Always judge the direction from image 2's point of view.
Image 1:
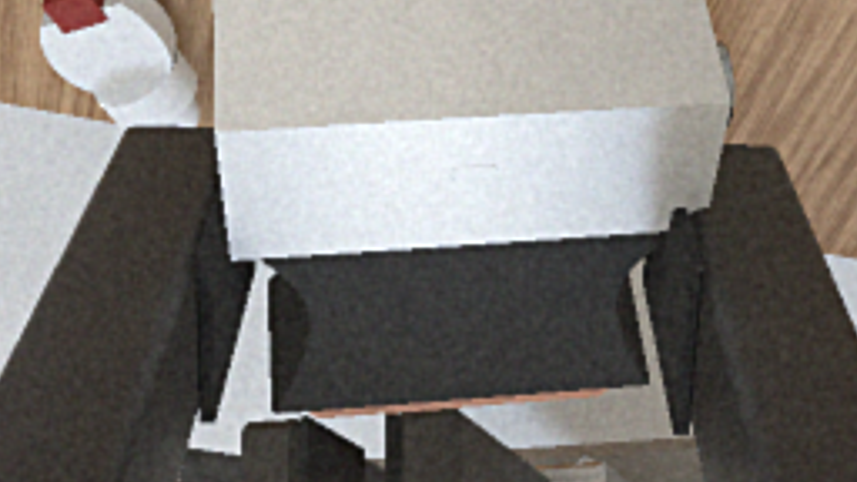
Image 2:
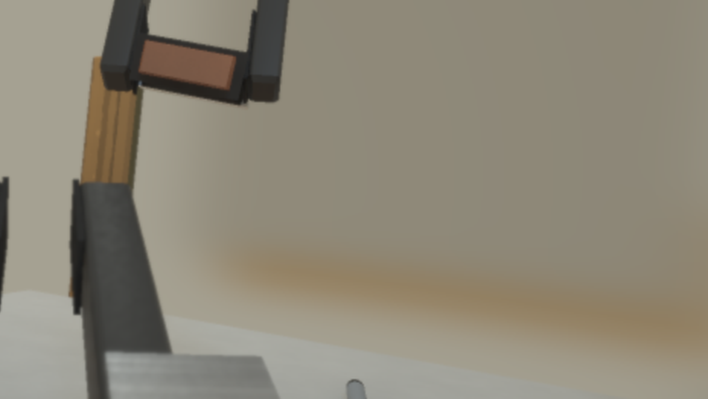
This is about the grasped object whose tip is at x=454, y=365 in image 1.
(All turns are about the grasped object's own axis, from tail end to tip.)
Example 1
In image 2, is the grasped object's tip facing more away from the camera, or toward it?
toward
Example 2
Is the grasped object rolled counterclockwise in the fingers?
no
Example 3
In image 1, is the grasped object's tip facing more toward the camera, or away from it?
away
